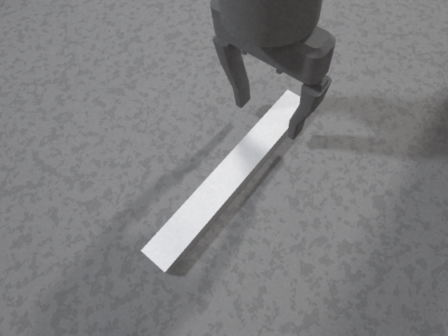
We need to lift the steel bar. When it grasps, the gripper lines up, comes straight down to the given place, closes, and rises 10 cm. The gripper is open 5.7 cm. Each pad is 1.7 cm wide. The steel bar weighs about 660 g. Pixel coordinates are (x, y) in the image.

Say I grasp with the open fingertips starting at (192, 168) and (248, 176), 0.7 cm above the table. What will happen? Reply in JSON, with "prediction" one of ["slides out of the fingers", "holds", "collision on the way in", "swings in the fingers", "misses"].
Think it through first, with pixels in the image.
Way in: a finger hits the steel bar at (251, 165).
Answer: {"prediction": "collision on the way in"}
